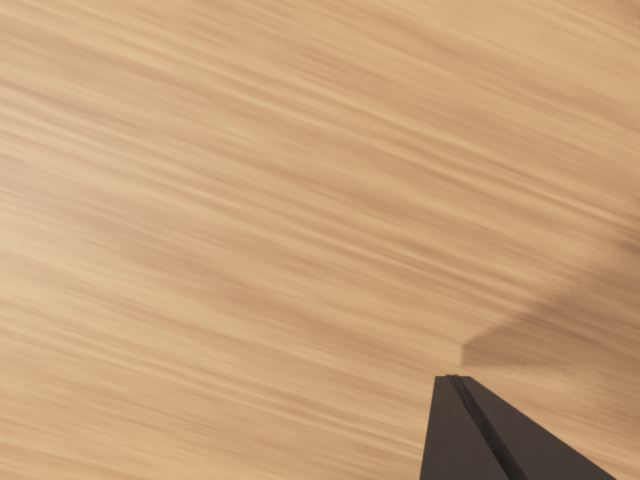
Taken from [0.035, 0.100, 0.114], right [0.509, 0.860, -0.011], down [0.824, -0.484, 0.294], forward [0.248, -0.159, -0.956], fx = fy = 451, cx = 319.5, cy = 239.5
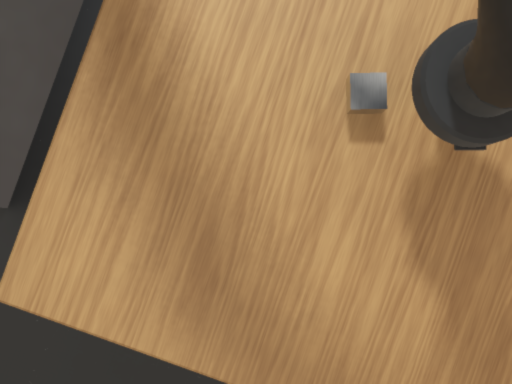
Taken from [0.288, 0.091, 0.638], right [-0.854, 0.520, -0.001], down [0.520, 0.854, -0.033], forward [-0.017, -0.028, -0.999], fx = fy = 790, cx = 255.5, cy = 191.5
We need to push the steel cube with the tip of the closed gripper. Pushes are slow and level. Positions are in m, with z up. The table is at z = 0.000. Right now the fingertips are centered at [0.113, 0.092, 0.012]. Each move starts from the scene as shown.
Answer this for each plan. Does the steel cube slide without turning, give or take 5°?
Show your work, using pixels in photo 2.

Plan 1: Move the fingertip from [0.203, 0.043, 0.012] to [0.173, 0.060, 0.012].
Center of mass: [366, 93]
Path: [315, 110] to [359, 109]
Looking along the push, its line passes 0.012 m right of the center of mass.
Pushing on the right turns it counterclockwise.
Answer: No

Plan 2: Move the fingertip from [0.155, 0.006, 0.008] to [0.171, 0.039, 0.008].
Center of mass: [366, 93]
Path: [342, 41] to [346, 87]
Looking along the push, its line passes 0.014 m right of the center of mass.
Pushing on the right turns it counterclockwise.
Answer: No

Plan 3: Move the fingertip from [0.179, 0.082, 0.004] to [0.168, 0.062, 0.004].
Center of mass: [366, 93]
Path: [365, 138] to [364, 109]
The line of the push goes through the center of mass.
That leaves almost no lever to turn it.
Answer: Yes
